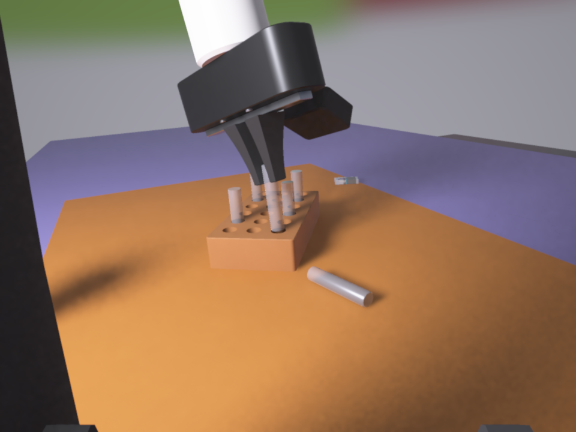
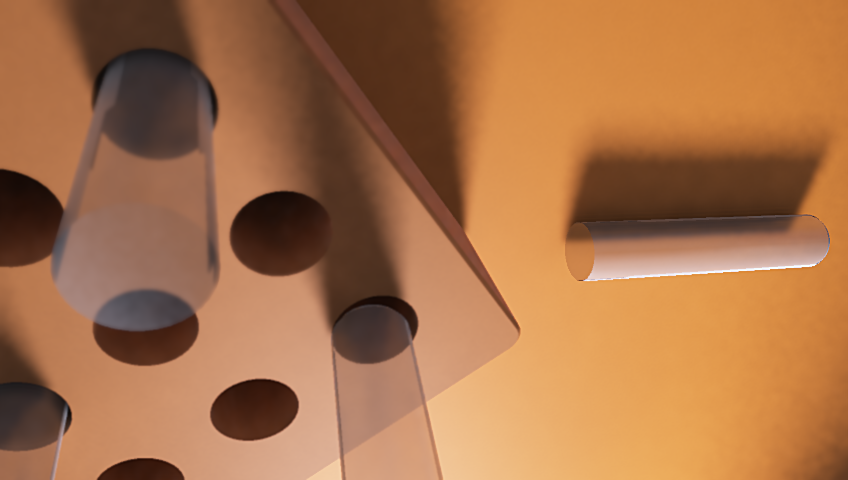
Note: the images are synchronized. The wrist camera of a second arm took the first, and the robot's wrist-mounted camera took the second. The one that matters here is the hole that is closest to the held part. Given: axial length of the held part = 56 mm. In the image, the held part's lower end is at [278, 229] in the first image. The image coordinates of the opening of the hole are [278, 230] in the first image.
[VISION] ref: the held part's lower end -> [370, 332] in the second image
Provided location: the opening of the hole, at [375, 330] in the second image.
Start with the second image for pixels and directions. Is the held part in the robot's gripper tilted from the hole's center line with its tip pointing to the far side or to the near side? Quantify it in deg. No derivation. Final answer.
1 degree to the far side
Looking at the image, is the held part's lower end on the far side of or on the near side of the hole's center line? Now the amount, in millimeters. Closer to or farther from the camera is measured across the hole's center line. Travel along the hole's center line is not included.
1 mm to the near side
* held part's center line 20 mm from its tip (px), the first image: [274, 207]
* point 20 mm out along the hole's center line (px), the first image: [276, 208]
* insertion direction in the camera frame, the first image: [0.06, 0.94, 0.33]
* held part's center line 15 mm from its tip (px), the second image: [381, 410]
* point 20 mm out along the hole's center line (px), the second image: [409, 435]
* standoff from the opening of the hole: 1 mm
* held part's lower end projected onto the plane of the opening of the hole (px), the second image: [369, 329]
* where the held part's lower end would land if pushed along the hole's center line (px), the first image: [278, 230]
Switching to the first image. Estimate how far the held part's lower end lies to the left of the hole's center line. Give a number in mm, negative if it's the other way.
0
